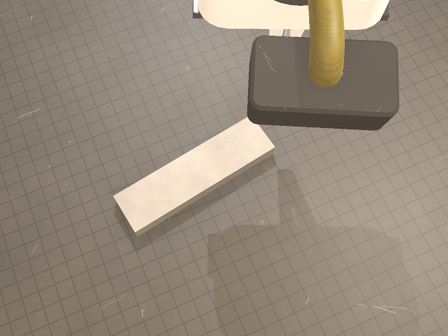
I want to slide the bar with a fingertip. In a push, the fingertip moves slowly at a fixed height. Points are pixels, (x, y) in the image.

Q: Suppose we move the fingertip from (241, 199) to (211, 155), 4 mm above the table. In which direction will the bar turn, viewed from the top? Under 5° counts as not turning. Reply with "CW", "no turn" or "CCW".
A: CCW

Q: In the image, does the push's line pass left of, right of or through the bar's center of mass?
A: Right of it
